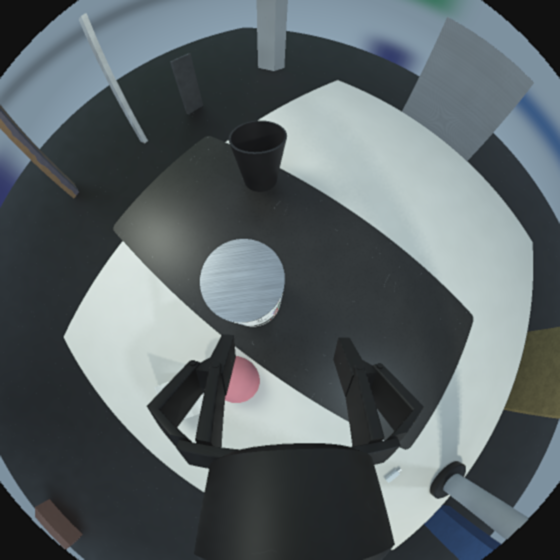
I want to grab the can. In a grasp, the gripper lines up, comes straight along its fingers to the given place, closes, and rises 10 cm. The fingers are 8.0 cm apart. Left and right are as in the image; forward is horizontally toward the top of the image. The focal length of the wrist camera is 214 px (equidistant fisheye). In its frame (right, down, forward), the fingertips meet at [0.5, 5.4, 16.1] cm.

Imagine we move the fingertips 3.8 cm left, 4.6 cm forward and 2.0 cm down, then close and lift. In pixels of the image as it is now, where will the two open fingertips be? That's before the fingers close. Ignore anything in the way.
[200, 293] and [286, 297]

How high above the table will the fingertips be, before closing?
9.6 cm

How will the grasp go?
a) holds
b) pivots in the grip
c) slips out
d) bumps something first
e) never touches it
a

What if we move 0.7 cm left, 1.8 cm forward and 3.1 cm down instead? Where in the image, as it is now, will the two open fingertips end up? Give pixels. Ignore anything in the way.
[234, 325] and [319, 328]

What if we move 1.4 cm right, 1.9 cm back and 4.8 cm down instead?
[256, 362] and [335, 362]

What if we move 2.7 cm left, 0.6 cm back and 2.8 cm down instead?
[212, 350] and [298, 354]

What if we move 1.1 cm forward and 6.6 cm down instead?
[245, 333] and [318, 335]

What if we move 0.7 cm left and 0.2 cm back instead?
[226, 349] and [327, 352]

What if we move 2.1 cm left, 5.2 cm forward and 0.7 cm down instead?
[214, 284] and [308, 288]

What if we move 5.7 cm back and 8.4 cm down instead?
[247, 389] and [315, 390]

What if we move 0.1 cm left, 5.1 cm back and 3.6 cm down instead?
[240, 395] and [323, 396]
